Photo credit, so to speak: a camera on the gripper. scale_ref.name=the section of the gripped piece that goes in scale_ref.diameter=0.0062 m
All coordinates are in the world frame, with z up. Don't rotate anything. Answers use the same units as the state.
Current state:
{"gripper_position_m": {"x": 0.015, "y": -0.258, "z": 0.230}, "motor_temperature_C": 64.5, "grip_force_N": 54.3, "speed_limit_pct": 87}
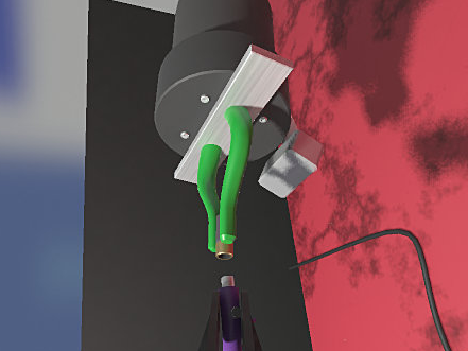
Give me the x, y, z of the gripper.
{"x": 0.015, "y": -0.258, "z": 0.230}
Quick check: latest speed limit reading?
87%
